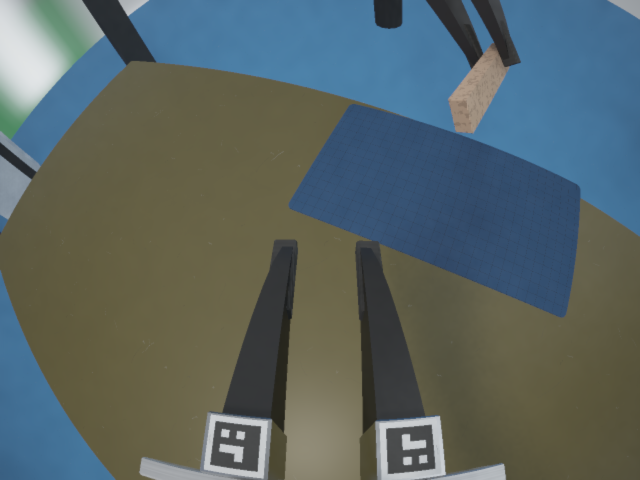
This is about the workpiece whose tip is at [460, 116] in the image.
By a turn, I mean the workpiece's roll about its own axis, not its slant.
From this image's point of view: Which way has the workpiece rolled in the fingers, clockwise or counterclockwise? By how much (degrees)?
clockwise, 18.2°

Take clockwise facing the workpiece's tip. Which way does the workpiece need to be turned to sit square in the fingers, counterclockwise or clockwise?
counterclockwise

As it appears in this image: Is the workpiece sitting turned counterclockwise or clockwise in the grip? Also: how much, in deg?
clockwise, 18.2°
